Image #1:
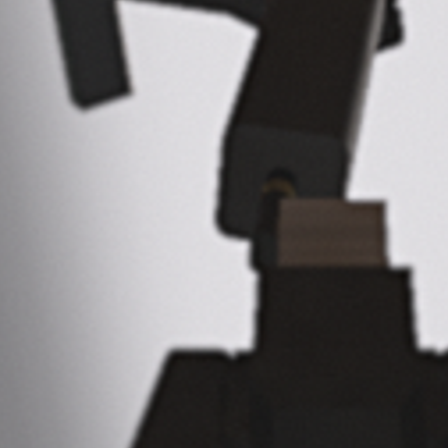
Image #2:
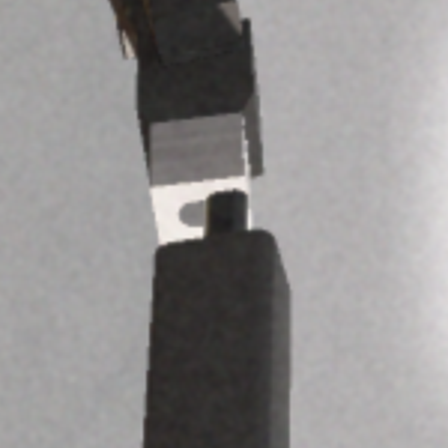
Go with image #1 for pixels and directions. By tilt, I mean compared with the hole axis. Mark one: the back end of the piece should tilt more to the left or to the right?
left

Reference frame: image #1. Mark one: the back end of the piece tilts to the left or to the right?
right

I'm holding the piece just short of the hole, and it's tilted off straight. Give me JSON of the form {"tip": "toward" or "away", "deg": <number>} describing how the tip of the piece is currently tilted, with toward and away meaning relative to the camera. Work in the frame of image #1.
{"tip": "away", "deg": 3.8}

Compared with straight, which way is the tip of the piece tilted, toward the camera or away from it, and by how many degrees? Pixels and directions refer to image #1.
Away from the camera, 3.8°

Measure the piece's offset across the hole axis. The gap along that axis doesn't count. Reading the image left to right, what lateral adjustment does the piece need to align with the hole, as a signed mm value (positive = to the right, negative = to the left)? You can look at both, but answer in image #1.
+5.6 mm

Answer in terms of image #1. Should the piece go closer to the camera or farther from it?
Closer

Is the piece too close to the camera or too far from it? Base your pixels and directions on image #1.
Too far

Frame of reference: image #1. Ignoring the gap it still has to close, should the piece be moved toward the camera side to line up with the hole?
Yes
